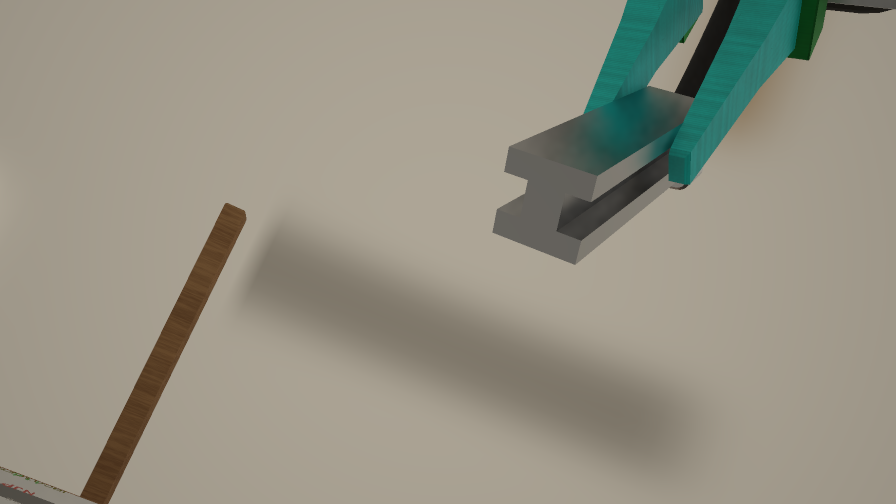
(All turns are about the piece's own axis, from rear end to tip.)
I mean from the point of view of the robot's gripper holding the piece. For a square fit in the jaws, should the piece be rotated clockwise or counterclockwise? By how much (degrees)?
clockwise, 6°
